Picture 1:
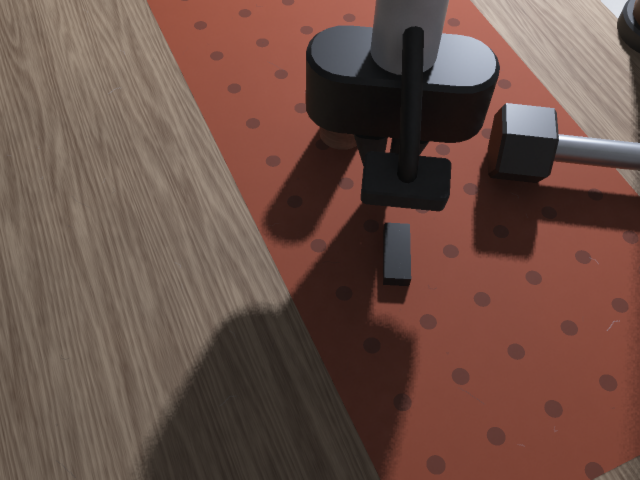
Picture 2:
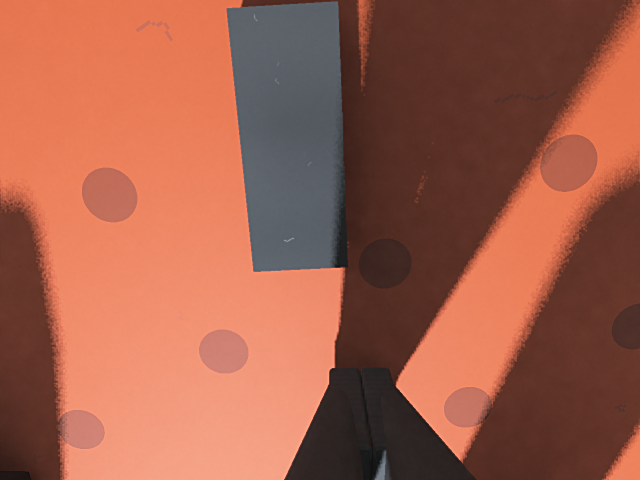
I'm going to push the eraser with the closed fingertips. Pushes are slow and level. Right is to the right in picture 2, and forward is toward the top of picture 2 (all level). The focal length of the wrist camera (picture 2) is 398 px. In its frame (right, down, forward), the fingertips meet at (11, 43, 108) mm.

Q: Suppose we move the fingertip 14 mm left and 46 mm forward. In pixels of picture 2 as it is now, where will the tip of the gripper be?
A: (304, 234)

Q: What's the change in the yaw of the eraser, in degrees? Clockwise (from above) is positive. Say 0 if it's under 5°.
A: 0

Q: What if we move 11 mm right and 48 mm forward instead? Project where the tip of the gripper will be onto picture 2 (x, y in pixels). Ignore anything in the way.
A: (411, 226)
